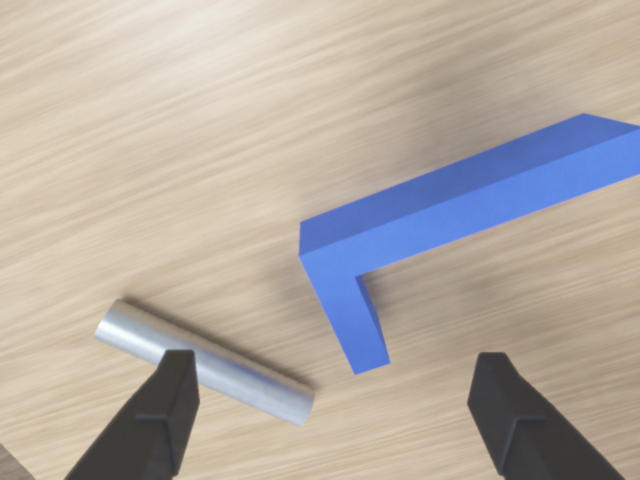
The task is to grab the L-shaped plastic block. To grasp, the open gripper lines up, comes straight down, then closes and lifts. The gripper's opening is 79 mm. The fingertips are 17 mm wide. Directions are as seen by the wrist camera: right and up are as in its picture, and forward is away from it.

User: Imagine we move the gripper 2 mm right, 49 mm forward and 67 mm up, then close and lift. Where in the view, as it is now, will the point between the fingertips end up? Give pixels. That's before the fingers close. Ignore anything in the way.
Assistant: (337, 172)

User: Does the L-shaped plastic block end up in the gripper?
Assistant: No
